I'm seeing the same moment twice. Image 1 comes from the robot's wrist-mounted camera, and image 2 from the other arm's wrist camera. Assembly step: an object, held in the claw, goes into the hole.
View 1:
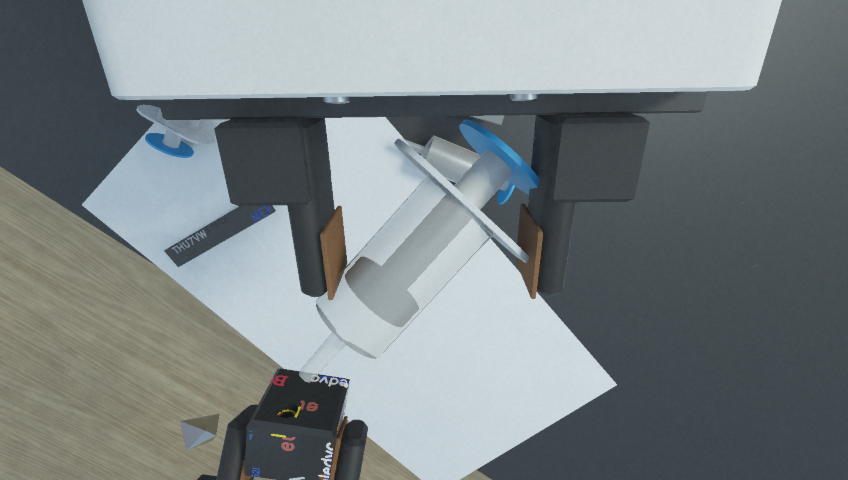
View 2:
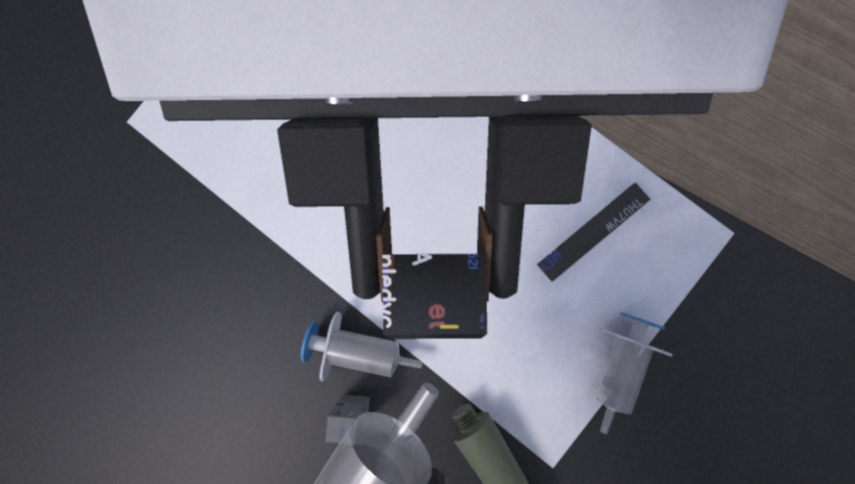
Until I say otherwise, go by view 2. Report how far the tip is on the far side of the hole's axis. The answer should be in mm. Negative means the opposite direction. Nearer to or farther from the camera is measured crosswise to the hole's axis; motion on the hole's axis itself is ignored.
-0.4

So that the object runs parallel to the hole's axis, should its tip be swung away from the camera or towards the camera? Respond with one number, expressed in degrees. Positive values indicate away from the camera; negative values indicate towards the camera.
12

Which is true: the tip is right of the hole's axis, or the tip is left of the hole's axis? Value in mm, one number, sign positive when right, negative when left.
-4.2

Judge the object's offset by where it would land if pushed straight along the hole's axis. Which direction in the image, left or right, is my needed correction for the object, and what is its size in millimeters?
Right, 4.2 mm

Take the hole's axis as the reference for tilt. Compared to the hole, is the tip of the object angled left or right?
Right.

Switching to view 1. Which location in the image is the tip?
(305, 376)

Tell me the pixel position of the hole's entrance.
(287, 410)

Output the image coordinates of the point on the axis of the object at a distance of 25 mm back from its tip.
(364, 311)

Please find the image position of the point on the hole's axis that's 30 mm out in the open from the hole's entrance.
(294, 321)

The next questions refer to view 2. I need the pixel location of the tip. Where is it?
(431, 388)

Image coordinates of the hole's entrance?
(447, 334)

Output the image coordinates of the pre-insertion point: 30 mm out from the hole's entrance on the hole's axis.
(448, 457)

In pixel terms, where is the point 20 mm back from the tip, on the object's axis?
(390, 450)

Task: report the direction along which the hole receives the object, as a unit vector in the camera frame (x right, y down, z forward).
[-0.01, -1.00, 0.03]

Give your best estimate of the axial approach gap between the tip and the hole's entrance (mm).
13.2

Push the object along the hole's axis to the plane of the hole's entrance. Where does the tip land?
(430, 334)

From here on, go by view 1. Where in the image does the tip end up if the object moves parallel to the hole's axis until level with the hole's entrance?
(301, 412)

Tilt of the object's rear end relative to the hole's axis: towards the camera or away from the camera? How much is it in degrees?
4° away

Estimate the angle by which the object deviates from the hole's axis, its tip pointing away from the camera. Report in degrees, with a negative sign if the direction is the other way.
-4
